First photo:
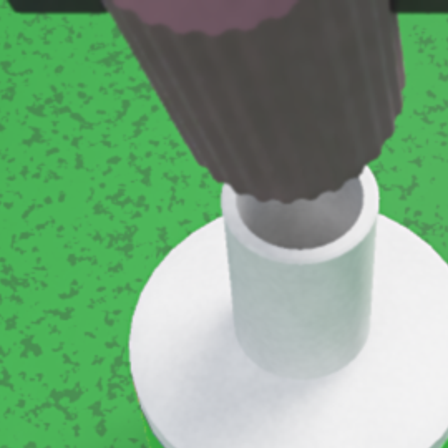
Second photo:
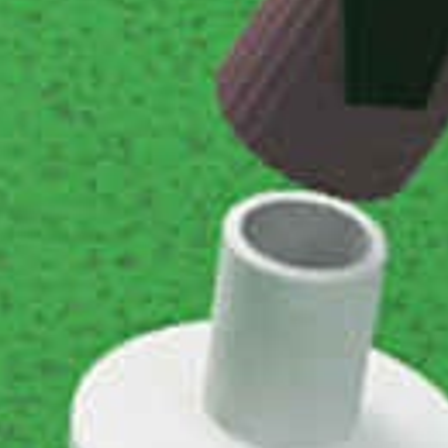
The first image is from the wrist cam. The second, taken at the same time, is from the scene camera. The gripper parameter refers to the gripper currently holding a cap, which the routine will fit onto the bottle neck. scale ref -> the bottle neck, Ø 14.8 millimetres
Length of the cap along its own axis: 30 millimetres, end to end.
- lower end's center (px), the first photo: (288, 87)
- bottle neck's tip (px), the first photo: (299, 196)
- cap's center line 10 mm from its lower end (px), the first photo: (269, 30)
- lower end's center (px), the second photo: (312, 123)
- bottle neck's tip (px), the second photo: (305, 234)
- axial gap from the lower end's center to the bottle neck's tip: 13 mm
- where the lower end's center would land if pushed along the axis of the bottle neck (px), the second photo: (296, 238)
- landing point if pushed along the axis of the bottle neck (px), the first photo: (291, 189)
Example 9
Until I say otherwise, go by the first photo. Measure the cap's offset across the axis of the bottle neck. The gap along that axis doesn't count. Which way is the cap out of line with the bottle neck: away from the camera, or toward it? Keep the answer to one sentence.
It is out of line away from the camera.
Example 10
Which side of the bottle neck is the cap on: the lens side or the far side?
the far side
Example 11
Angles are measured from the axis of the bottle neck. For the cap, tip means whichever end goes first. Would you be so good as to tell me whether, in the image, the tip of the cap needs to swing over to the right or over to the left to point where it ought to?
It needs to swing 8° over to the left.
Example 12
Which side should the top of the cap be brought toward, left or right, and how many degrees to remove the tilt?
Right, 8°
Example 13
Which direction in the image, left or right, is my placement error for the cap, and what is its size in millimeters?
Left, 1 mm
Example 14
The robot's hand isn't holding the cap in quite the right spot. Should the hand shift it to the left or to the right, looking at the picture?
It should shift it to the right.
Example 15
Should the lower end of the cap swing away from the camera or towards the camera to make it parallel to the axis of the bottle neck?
towards
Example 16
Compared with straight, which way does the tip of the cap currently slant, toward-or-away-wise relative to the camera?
Away from the camera
